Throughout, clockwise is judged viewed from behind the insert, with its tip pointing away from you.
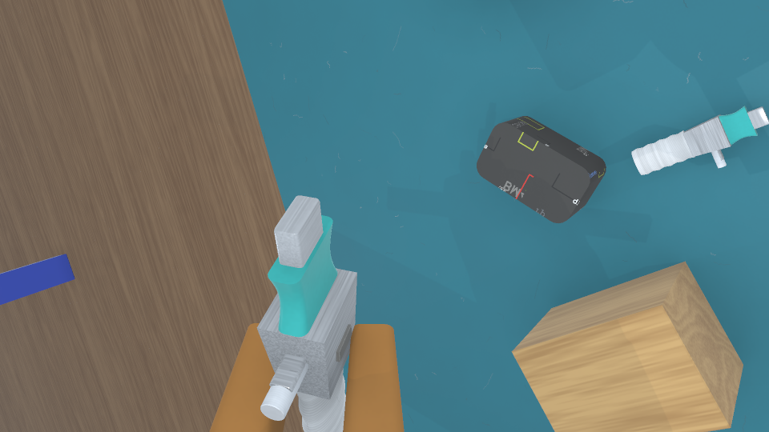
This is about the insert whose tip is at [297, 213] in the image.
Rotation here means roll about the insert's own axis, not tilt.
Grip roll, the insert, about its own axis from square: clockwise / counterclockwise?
Counterclockwise
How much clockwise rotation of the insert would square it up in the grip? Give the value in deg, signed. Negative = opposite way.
15.1
